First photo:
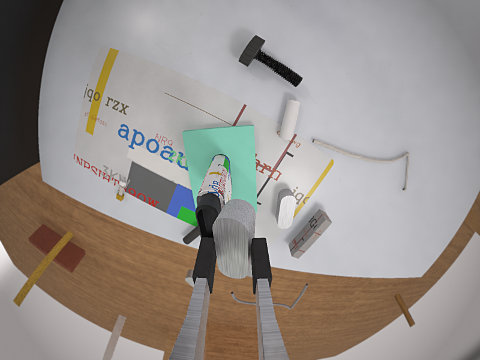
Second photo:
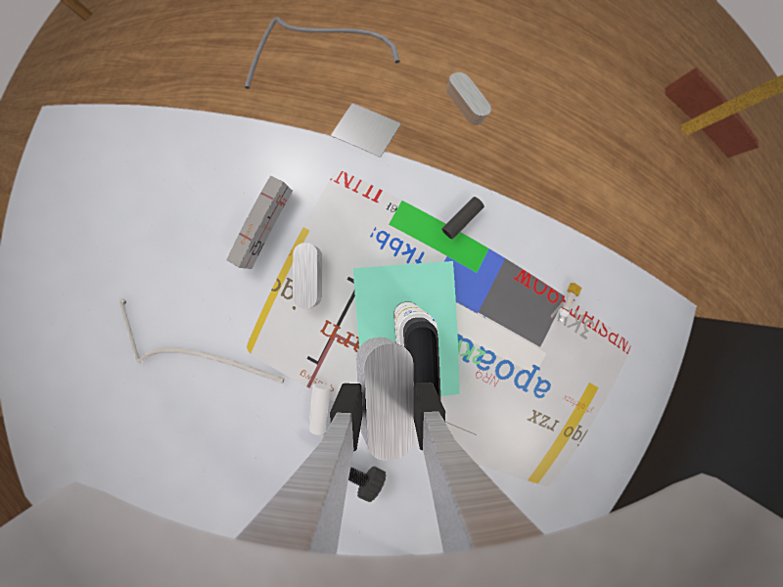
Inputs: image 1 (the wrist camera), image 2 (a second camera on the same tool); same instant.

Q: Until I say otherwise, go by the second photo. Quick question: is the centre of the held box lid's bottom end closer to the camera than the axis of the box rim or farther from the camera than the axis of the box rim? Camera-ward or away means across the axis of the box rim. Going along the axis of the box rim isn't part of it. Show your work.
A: The second photo: leading end at [379, 392], box rim at [423, 369]
The first photo: leading end at [239, 232], box rim at [210, 232]
Let g be the gap along the axis, d the offset away from the second photo's camera, and s the offset to the right in the second photo
s ≈ -25.2 mm
In the second photo it looks 2.1 mm out along the axis: 0.3 g + 0.93 d + 0.23 s = 2.1
In the first photo it looks -4.4 mm out along the axis: 0.66 g - 0.7 d + 0.28 s = -4.4
Solving: g = 9.7 mm, d = 5.4 mm
=> Farther
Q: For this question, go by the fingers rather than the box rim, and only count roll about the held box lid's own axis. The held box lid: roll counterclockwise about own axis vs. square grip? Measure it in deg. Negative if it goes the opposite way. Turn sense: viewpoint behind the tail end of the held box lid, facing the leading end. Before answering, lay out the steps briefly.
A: Across its leading end, its midline runs from [357, 394] to [400, 389]
Square in the fingers, that would run from [357, 393] to [400, 390]
So it's rolled about 1° counterclockwise
=> 1
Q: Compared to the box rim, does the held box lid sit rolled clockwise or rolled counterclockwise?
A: Clockwise
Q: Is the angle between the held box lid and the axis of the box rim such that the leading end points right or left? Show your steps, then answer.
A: Leading end at [379, 392]
20 mm back along its center line: [389, 405]
If it were straight, that would be at [378, 406]
The difference has a component of 11.2 px right
At about 2.17 px/mm, that's 11.2 / 2.17 = 5.2 mm
Its tail end leans asin(5.2 / 20) = 15° that way, so its leading end points left
=> Left
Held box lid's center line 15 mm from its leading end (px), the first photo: [234, 246]
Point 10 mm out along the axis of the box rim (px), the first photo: [208, 241]
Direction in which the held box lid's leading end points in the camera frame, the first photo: [0.26, -0.43, 0.87]
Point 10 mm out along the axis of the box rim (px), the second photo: [425, 375]
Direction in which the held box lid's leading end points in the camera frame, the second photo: [-0.27, -0.01, 0.96]
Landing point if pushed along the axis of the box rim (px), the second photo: [379, 386]
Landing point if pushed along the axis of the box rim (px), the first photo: [239, 224]
